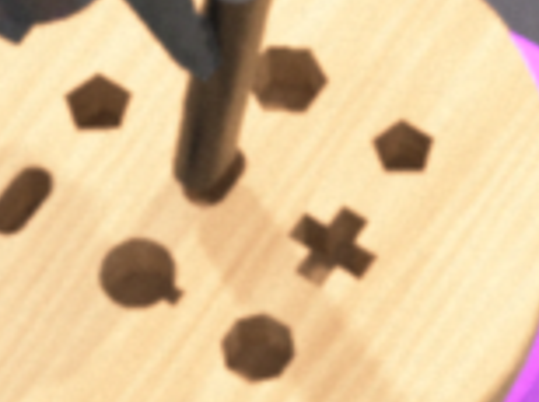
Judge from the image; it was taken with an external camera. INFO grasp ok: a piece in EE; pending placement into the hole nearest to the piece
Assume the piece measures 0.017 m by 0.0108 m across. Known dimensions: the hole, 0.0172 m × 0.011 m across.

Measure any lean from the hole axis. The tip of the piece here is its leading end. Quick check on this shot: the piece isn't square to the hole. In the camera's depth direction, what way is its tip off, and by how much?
Away from the camera, 3°
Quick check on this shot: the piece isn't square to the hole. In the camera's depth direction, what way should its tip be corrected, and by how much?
Toward the camera, 3°
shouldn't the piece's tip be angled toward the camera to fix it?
yes
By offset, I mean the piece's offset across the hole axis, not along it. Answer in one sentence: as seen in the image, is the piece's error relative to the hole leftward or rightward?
Its error is leftward.
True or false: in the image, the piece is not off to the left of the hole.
False
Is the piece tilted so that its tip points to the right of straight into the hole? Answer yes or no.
no
